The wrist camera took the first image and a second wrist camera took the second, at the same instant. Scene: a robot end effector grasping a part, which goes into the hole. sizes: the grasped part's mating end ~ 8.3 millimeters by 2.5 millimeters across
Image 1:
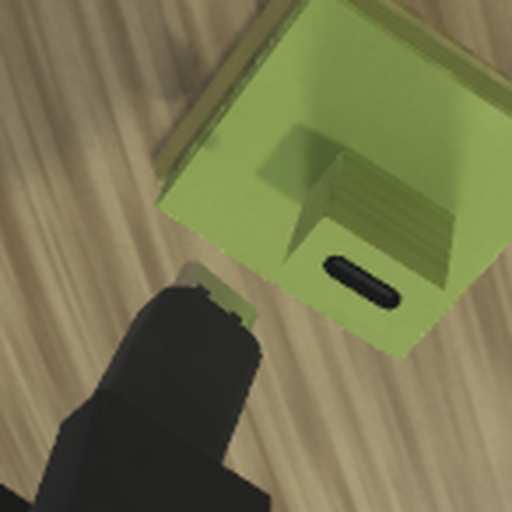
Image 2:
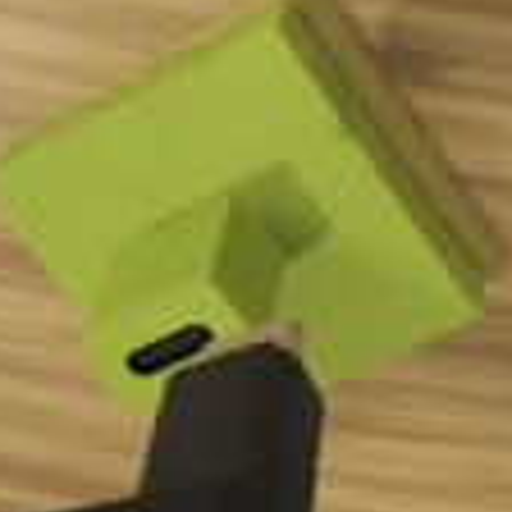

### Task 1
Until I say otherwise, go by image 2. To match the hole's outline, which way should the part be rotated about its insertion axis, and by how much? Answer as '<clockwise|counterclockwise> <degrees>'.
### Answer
counterclockwise 8
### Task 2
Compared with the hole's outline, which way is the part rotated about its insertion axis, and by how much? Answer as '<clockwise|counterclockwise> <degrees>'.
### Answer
clockwise 8
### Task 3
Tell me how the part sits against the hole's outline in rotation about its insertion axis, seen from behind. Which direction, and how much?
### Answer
Clockwise, 8 degrees
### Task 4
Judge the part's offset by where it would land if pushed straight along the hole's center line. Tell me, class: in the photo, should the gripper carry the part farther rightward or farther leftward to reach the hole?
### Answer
It should carry it farther leftward.
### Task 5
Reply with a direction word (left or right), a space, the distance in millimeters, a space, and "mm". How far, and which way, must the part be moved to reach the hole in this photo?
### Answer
left 6 mm
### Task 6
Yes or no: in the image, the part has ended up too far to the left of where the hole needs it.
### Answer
No
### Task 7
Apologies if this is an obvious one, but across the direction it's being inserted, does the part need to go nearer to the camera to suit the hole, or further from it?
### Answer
further
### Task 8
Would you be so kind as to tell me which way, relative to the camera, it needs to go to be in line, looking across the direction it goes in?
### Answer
Away from the camera
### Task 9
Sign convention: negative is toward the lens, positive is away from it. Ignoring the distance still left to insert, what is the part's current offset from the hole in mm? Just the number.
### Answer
-11
